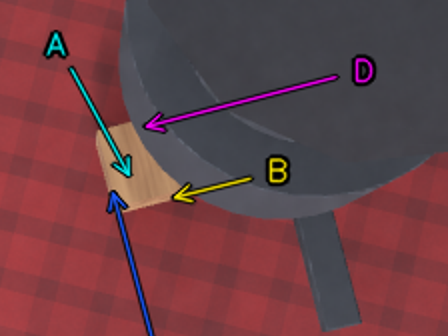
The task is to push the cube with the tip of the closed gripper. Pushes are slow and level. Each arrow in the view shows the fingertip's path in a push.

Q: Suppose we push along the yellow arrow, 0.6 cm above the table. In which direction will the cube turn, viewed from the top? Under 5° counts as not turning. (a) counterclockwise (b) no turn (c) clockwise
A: c
